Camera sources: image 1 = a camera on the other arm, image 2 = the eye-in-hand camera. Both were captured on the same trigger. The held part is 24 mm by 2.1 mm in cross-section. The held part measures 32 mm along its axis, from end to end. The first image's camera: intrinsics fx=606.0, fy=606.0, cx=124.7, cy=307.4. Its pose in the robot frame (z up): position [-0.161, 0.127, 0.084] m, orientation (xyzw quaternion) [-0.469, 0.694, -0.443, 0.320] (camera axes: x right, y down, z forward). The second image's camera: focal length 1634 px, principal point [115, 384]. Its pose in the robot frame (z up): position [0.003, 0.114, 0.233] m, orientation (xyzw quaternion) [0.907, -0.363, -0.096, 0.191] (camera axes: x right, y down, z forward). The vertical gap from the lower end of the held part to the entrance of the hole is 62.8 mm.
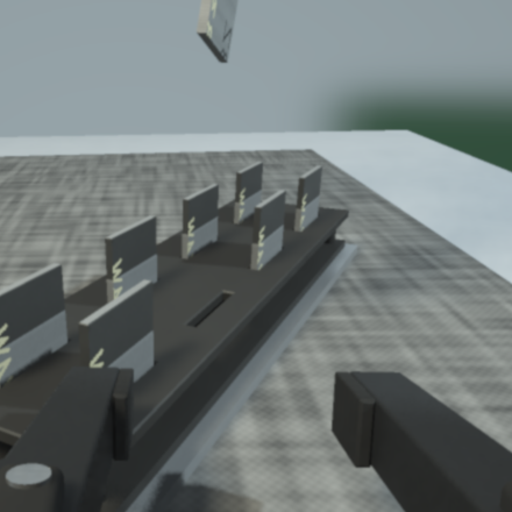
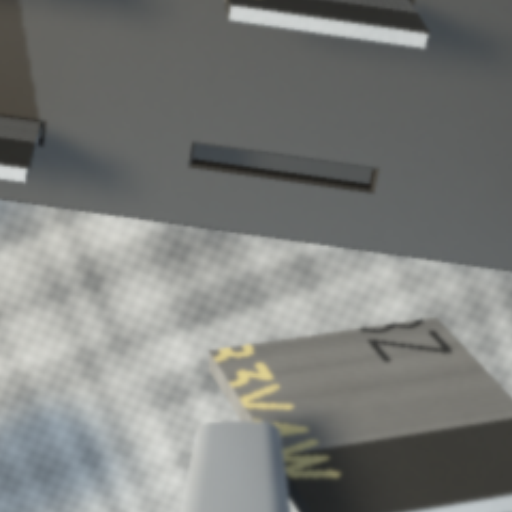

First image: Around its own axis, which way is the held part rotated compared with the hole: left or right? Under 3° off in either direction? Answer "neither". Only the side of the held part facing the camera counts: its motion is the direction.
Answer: right
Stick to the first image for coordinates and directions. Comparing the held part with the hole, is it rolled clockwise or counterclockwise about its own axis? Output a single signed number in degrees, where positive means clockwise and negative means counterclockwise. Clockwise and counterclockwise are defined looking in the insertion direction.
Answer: -10.1
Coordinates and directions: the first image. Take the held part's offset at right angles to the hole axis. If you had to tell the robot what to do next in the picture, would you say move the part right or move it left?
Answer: I'd say move it right.
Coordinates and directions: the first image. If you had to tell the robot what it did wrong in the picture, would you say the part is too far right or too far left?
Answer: I'd say it's too far left.
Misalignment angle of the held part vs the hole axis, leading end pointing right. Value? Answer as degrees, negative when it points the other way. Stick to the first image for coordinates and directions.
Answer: -8.1
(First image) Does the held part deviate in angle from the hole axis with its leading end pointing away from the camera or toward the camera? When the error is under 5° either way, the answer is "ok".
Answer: toward
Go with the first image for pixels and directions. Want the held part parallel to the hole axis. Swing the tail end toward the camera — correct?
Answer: yes
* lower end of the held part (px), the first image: [213, 49]
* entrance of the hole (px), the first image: [210, 307]
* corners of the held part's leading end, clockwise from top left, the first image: [196, 33], [206, 33], [227, 63], [219, 62]
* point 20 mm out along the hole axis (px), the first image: [212, 234]
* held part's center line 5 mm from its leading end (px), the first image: [217, 25]
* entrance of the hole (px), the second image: [283, 167]
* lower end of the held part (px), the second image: [323, 341]
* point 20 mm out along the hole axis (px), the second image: [293, 215]
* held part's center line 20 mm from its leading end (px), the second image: [400, 441]
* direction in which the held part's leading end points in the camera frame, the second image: [-0.24, -0.47, 0.85]
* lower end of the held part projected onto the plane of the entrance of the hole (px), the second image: [285, 159]
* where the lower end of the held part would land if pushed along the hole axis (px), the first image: [206, 306]
